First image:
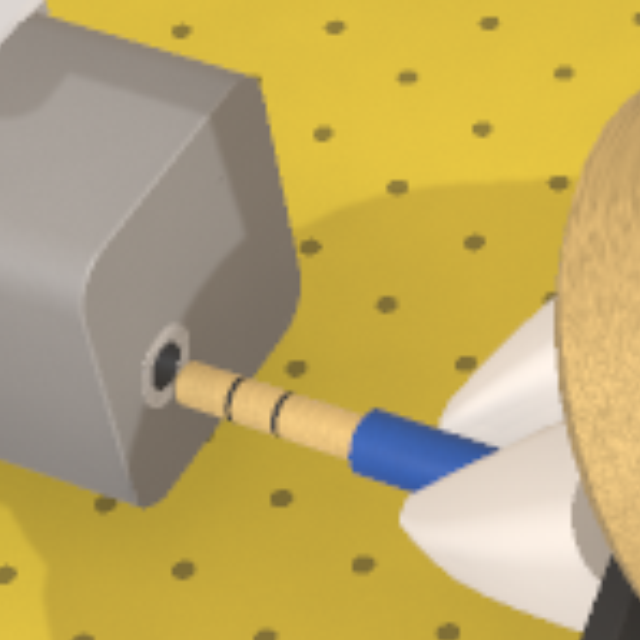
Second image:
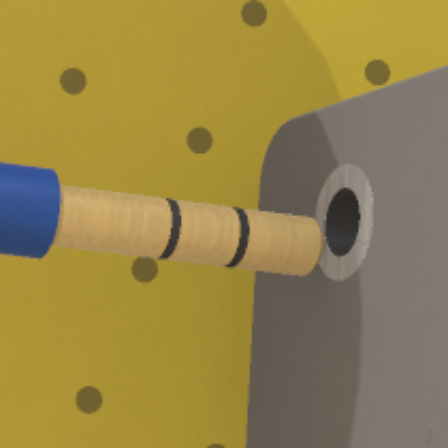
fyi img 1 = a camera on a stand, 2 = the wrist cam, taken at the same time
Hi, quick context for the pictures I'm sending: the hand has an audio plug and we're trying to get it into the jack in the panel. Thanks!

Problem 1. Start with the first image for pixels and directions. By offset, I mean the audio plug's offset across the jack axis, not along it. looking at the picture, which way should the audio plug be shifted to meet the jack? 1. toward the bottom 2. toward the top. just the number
2

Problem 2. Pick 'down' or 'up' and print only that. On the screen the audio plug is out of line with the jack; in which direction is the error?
down

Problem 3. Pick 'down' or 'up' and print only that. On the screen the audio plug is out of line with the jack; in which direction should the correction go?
up

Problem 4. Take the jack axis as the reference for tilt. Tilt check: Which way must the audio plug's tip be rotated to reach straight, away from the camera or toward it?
The tip must be rotated 4° toward the camera.

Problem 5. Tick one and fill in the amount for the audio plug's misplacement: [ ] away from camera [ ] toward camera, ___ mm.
Away from camera, 5.8 mm

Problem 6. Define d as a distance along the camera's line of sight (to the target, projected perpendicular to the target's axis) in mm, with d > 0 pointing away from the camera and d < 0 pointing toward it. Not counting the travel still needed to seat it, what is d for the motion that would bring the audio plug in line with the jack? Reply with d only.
-5.8

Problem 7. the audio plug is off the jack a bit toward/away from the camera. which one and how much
away, 5.8 mm
